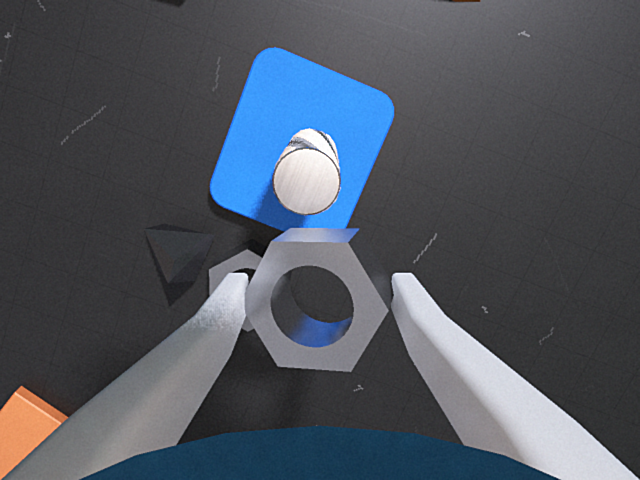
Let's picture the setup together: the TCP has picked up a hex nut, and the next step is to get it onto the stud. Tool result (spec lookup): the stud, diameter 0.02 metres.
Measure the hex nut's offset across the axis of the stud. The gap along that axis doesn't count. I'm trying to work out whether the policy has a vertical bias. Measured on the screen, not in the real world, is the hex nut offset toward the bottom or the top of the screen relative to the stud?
Bottom
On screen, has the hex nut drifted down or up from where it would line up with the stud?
Down
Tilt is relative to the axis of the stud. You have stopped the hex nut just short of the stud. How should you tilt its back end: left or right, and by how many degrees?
Right, 13°
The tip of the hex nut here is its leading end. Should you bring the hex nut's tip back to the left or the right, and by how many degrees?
The left, 13°
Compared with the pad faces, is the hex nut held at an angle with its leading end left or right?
Right
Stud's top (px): (306, 182)
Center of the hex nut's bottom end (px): (327, 286)
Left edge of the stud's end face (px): (274, 182)
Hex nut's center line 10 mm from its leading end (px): (318, 298)
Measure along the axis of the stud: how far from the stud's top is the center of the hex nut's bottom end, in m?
Unclear from nearly end-on: about 0.0090 to 0.0260 m. A side view would settle it.
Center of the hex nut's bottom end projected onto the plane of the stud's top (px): (326, 270)
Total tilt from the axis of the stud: 13°
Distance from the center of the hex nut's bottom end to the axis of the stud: 0.0267 m
